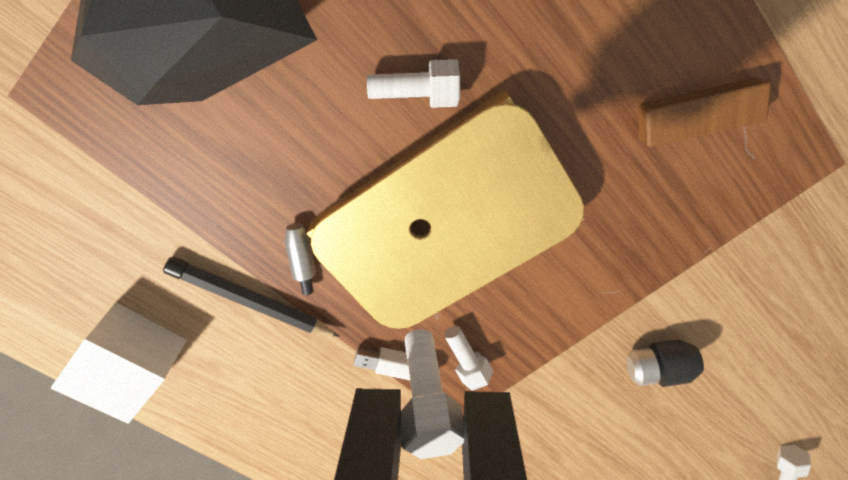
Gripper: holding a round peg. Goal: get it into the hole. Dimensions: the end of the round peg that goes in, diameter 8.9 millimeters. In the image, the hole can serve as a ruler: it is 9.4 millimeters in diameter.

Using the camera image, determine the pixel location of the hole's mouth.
(420, 229)

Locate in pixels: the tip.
(418, 338)

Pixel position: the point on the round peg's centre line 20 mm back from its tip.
(427, 395)

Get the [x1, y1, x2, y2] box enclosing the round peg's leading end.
[404, 329, 432, 346]

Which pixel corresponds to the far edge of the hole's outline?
(420, 238)

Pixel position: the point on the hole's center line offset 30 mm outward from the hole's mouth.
(422, 266)

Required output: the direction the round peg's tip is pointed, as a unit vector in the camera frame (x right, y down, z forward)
[-0.13, -0.69, 0.72]

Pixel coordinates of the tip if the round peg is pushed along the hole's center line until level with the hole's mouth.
(415, 233)

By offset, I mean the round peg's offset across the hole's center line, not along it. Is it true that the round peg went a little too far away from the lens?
Yes

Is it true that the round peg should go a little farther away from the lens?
No

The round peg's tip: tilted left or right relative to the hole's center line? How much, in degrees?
5° left

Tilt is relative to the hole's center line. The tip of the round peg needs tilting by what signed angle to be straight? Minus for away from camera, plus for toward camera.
-14°

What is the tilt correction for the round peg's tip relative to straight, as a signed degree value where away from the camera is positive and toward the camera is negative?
+14°
